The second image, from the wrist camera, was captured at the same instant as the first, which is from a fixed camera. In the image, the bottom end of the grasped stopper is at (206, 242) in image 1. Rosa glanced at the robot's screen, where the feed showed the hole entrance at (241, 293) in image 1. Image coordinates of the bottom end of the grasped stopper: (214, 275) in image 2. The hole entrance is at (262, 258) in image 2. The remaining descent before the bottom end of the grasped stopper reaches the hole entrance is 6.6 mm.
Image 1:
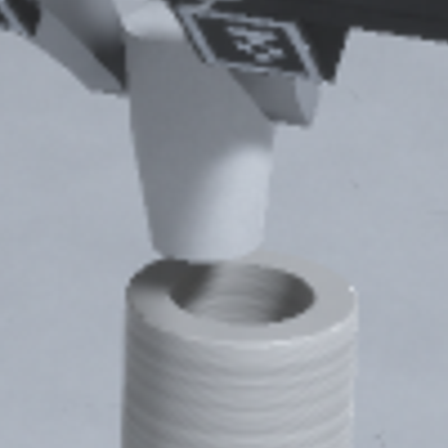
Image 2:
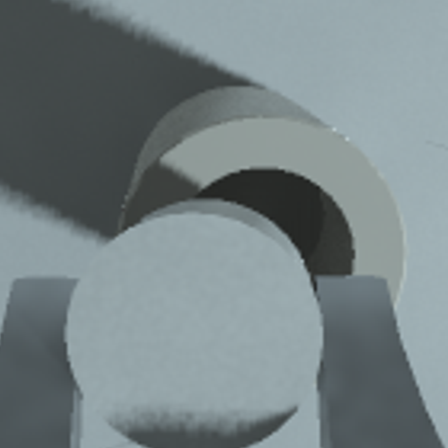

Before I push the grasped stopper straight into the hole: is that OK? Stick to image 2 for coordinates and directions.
No. Tilt the grasped stopper's back end 5° to the right, pivoting on its leading end. Move the grasped stopper 5.1 mm to the right and 0.5 mm toward the top of the picture. Then push it straight in.
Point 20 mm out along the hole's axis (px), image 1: (247, 153)
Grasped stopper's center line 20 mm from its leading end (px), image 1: (201, 99)
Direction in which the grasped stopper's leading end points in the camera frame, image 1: [0.04, 0.97, 0.23]
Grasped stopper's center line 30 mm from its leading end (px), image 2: (194, 336)
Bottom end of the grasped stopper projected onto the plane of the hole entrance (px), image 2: (213, 263)
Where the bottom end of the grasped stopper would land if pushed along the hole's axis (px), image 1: (204, 287)
